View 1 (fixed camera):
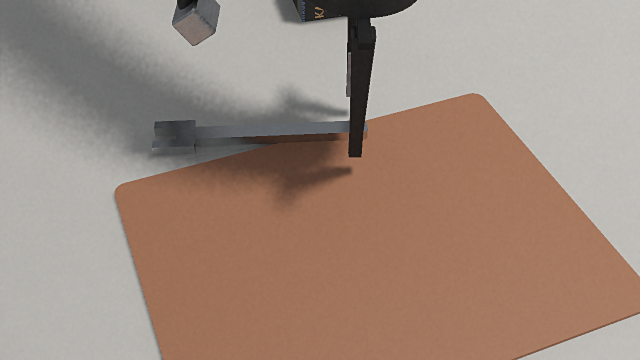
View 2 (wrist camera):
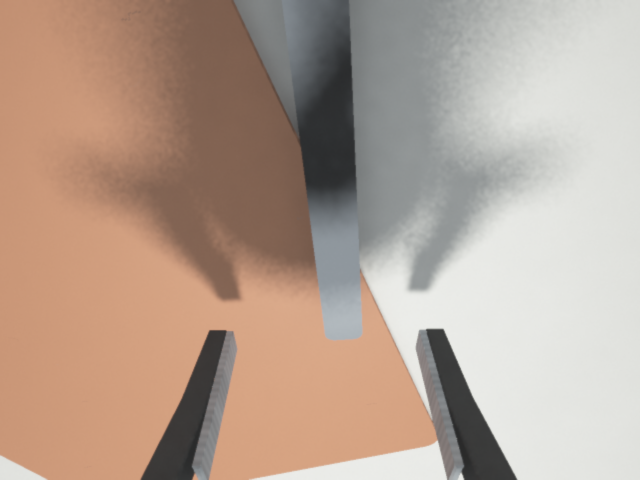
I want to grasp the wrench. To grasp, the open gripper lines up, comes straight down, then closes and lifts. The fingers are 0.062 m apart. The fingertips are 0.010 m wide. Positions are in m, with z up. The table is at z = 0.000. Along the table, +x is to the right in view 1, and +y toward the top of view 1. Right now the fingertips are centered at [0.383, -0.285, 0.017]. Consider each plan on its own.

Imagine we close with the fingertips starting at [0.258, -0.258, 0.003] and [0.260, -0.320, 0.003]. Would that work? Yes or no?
Yes

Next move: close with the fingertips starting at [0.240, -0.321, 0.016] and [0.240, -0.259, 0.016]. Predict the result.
The fingers miss it, and close on air.

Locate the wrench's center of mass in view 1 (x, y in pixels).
[251, 134]

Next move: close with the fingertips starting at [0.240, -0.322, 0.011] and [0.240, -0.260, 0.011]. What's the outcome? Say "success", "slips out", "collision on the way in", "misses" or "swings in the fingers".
misses

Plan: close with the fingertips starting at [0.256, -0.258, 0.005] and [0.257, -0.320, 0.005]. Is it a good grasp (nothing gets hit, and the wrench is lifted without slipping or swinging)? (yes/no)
yes
